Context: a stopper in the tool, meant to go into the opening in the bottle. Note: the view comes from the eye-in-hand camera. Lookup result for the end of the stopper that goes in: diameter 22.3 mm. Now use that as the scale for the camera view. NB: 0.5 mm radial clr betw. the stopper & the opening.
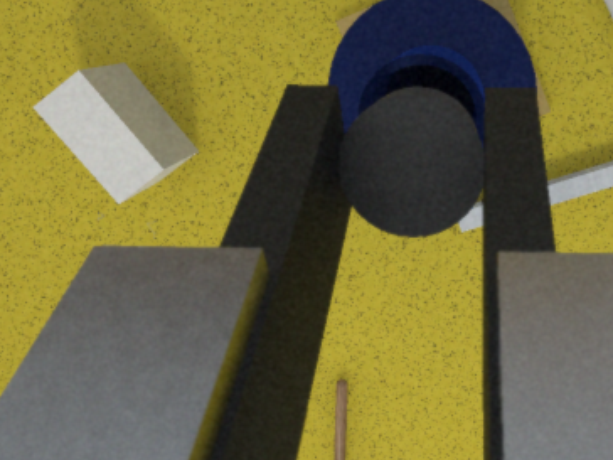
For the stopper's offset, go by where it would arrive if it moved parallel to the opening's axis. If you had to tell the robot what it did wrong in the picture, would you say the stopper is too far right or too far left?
I'd say it's too far right.
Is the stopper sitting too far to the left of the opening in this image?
No
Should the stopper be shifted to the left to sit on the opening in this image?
Yes
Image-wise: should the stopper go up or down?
Up
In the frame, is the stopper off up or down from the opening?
down
